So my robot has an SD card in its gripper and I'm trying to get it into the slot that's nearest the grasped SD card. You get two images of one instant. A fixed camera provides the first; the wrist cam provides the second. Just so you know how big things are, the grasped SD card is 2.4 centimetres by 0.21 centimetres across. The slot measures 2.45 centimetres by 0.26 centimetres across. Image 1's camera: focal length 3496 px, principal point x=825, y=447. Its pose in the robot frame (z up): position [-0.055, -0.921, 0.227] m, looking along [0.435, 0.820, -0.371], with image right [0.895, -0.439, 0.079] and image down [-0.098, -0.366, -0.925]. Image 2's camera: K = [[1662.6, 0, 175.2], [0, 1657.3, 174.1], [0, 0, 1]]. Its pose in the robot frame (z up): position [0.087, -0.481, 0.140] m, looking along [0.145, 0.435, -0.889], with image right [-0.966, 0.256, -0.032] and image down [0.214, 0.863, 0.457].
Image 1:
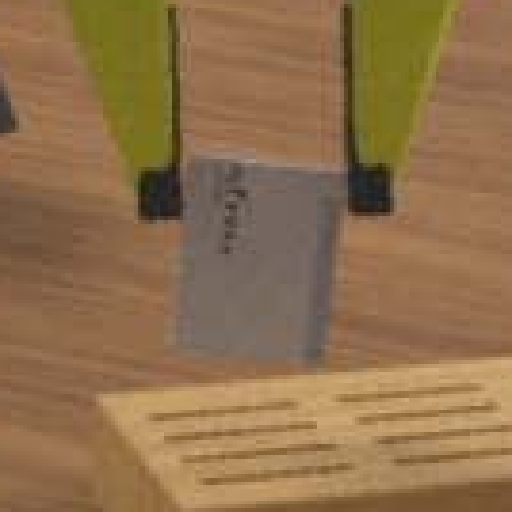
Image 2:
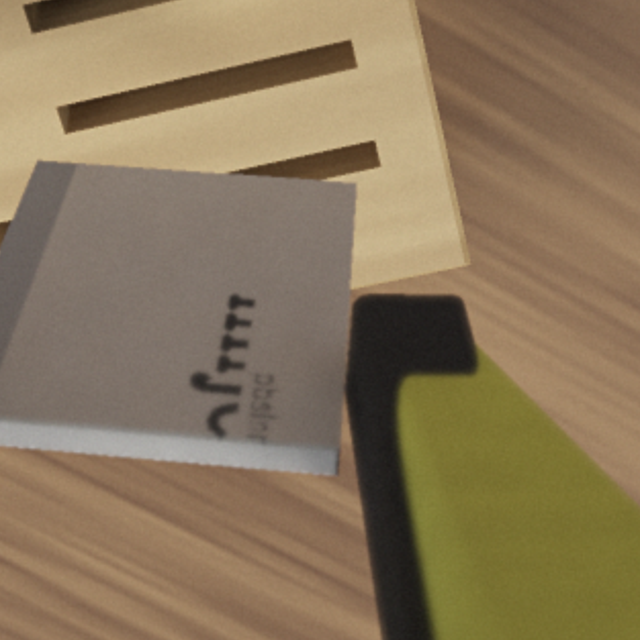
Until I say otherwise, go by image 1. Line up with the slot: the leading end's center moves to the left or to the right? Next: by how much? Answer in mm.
0 mm
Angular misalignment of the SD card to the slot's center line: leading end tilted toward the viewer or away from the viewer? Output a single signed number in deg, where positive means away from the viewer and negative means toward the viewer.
-1.6
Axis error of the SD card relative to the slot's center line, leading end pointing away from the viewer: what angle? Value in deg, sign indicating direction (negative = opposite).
-1.6
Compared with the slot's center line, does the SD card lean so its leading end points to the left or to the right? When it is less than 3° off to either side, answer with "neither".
left
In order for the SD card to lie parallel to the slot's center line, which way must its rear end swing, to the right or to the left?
left
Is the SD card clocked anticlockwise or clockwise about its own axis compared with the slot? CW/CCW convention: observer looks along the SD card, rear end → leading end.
clockwise
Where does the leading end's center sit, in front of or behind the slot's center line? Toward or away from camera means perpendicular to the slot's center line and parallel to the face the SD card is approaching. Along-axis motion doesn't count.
behind
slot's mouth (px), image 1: x=241, y=431
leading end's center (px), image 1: x=245, y=356
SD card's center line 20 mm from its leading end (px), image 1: x=259, y=236
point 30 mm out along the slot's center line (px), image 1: x=244, y=252
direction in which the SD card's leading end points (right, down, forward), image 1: [-0.17, 0.93, 0.33]
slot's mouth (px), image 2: x=205, y=87
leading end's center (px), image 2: x=195, y=182
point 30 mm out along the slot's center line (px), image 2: x=198, y=278
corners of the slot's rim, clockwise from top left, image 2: x=55, y=106, x=351, y=39, x=358, y=68, x=64, y=134
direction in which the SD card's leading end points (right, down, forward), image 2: [0.13, -0.47, 0.87]
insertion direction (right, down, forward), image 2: [0.03, -0.46, 0.89]
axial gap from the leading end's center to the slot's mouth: 12 mm
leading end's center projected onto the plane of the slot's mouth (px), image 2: x=198, y=115
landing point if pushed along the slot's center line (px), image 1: x=244, y=426
